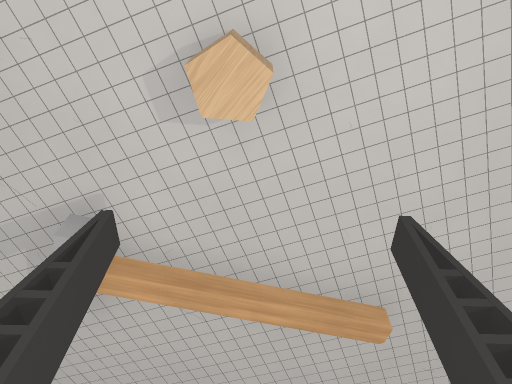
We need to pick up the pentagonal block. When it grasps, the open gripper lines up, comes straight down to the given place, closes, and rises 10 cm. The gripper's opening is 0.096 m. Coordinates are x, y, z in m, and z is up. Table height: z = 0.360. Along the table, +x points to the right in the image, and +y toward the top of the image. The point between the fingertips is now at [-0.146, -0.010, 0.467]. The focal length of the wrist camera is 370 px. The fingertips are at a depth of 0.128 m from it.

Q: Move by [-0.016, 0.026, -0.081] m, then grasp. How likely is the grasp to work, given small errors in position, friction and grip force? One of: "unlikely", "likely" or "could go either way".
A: unlikely

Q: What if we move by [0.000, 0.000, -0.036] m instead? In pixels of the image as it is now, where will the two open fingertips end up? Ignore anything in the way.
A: [145, 177] and [368, 181]

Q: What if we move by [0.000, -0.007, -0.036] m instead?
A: [146, 191] and [366, 195]

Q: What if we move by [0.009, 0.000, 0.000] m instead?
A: [141, 227] and [419, 233]
